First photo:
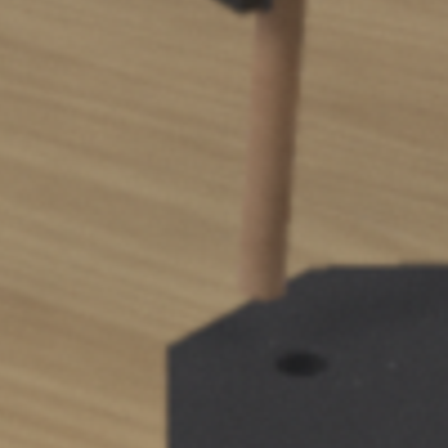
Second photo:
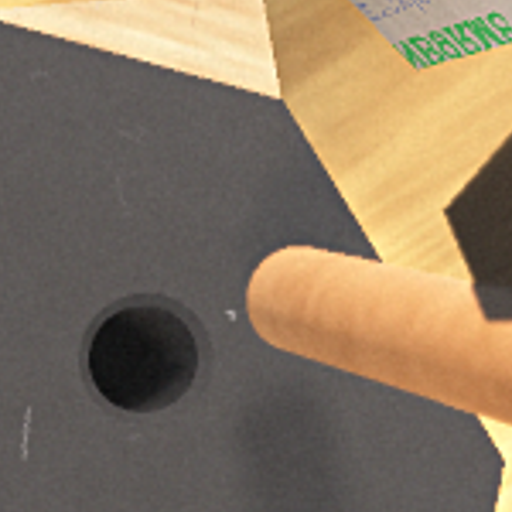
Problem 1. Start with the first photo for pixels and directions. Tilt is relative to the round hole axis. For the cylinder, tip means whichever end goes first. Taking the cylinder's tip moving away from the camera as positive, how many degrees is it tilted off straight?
-5°
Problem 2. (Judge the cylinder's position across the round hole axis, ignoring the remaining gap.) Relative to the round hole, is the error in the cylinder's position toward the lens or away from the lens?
Away from the lens
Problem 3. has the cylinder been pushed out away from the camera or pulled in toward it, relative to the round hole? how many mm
pushed out away from the camera, 7.2 mm
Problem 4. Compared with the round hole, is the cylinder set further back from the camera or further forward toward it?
Further back
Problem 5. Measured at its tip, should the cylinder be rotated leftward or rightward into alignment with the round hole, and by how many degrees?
Rightward, 6°
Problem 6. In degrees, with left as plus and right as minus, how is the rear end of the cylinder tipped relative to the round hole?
-6°
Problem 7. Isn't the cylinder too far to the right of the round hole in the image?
No
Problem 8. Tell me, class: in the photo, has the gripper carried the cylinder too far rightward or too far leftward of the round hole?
It has carried it too far leftward.
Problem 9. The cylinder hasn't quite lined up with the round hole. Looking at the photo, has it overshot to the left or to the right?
It has overshot to the left.
